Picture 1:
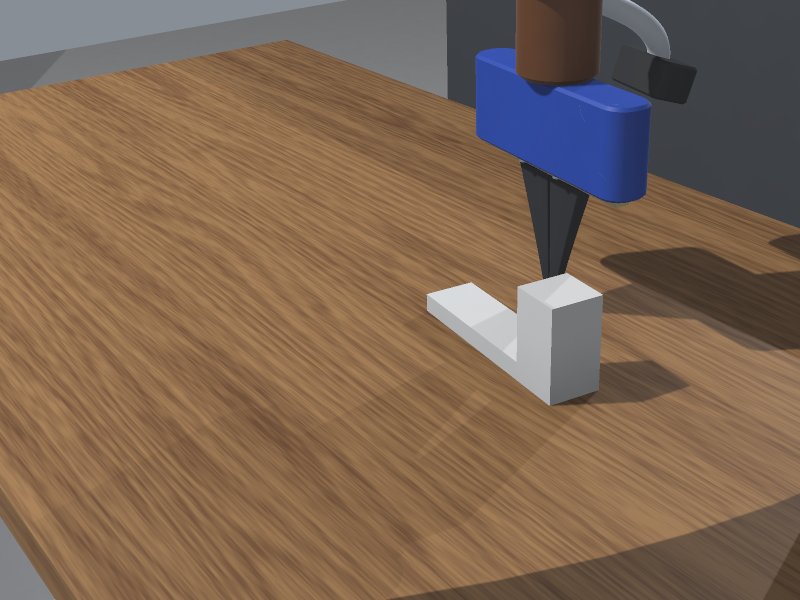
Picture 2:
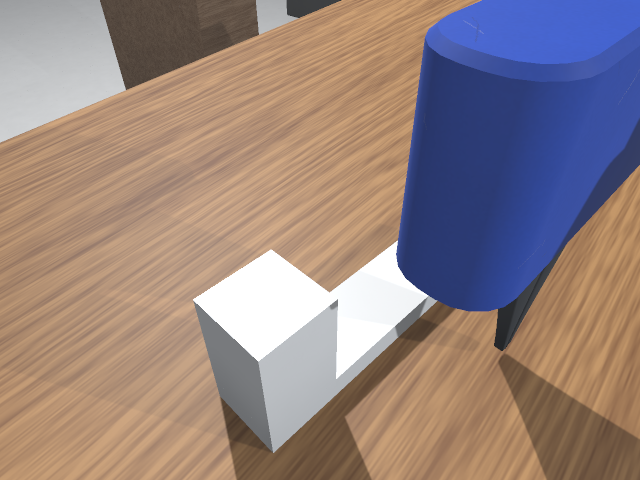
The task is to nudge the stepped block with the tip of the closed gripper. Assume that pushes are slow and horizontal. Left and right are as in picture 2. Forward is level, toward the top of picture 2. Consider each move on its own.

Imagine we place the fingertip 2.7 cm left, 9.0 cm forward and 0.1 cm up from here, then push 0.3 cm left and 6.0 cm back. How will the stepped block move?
It slides, and turns clockwise by about 20° (seen from above).

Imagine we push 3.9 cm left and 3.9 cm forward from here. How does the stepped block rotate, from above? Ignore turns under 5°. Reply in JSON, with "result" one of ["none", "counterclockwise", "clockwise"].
{"result": "counterclockwise"}

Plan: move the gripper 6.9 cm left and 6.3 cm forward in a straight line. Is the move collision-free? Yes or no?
No

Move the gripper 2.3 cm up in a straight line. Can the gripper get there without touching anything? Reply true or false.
true

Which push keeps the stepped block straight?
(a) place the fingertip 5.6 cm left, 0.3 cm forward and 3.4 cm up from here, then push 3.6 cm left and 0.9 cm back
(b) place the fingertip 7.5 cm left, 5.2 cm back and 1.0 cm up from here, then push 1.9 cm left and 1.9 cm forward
(a)

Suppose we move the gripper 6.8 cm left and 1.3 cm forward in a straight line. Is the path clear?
No

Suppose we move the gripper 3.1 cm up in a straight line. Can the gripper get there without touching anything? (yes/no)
yes
